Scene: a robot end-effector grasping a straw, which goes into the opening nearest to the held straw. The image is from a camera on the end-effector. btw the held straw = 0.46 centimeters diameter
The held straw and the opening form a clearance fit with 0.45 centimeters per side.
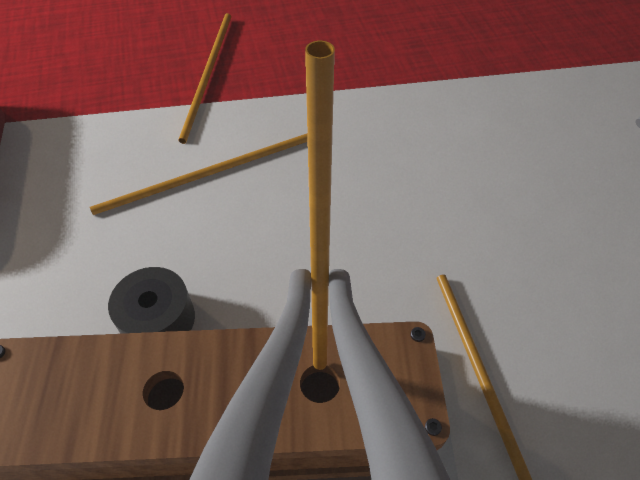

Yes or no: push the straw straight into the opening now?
No. Move the straw 6 mm to the near side. Then slide it straight in.

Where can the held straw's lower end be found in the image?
[319, 363]

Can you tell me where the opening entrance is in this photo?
[320, 383]

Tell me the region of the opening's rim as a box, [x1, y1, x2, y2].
[299, 364, 340, 402]

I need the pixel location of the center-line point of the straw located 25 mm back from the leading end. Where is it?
[319, 329]

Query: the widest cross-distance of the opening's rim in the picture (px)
40 px

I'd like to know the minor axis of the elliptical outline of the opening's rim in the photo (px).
39 px

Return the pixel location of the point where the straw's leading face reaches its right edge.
[326, 363]

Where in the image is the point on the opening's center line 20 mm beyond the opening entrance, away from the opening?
[320, 358]

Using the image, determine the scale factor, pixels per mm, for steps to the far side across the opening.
2.9

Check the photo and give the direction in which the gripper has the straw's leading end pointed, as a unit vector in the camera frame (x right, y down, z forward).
[0.00, 0.59, 0.81]

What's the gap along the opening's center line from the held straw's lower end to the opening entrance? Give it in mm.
2 mm

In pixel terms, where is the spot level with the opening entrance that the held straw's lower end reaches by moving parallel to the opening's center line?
[319, 365]

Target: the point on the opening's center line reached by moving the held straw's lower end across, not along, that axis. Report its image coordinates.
[320, 380]
